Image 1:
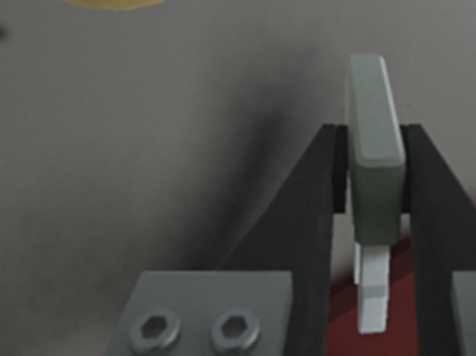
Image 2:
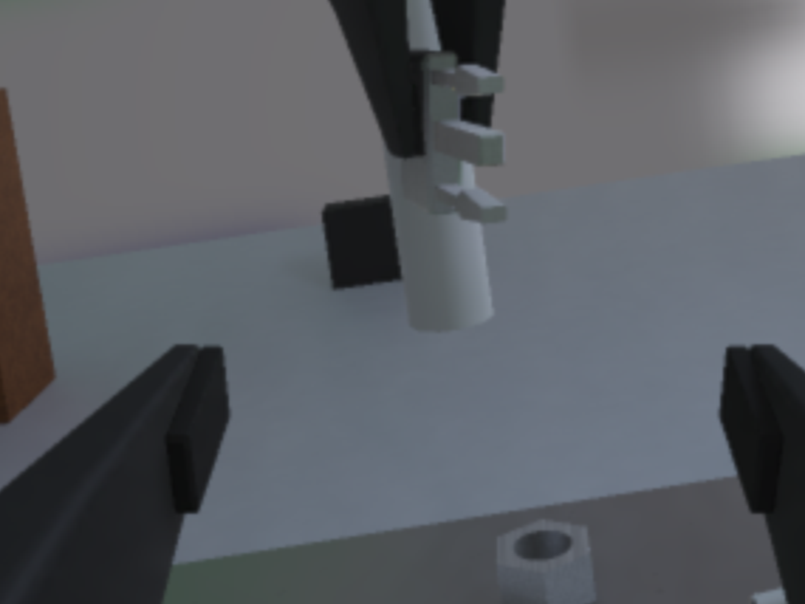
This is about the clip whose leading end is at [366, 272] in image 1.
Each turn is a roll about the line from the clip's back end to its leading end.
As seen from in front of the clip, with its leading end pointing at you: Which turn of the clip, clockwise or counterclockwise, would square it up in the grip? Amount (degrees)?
counterclockwise, 5°
